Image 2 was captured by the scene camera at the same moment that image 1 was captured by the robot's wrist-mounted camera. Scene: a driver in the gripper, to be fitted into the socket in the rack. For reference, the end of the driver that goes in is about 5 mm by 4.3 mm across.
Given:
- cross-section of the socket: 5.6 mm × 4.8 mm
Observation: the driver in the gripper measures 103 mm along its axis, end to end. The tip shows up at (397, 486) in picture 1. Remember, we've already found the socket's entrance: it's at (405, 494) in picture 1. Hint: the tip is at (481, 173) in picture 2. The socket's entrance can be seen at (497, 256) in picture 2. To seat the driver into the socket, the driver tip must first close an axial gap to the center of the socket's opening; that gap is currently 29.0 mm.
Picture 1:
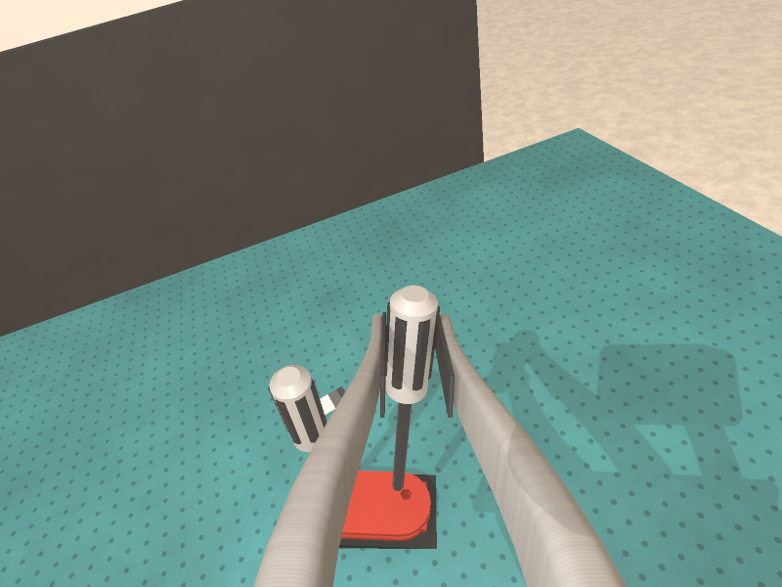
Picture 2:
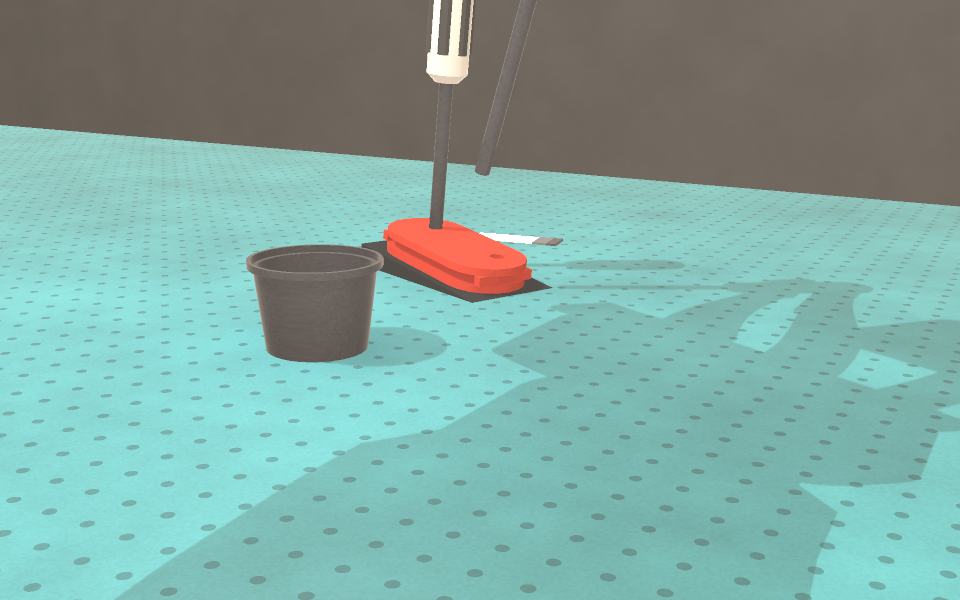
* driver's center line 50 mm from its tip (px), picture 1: (404, 410)
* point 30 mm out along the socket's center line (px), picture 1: (402, 466)
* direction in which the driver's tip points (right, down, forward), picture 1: [-0.04, 0.81, 0.59]
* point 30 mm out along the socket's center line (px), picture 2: (505, 170)
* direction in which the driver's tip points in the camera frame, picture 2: [-0.26, 0.91, 0.32]
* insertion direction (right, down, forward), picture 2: [-0.08, 0.94, 0.34]
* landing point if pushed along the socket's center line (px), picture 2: (474, 257)
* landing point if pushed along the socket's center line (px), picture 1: (401, 512)
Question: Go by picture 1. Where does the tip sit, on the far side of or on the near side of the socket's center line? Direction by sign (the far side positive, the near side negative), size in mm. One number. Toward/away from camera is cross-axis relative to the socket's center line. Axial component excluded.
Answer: -8.0
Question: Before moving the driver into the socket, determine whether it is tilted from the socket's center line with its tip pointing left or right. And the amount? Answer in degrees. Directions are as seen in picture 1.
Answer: left, 6.9 degrees
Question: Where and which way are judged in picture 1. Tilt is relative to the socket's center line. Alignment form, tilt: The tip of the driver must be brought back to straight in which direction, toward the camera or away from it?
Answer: The tip must be brought back 7.4° away from the camera.
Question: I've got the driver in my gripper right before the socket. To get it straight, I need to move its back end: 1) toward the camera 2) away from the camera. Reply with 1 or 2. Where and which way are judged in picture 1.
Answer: 1
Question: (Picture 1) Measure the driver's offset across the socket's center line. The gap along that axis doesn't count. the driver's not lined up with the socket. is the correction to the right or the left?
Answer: to the right
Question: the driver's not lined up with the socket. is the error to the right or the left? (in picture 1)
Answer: to the left
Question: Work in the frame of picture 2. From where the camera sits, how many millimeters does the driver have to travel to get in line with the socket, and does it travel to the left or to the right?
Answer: 7.7 mm, to the right
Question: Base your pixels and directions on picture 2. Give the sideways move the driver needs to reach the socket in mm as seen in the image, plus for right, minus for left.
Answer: +7.7 mm
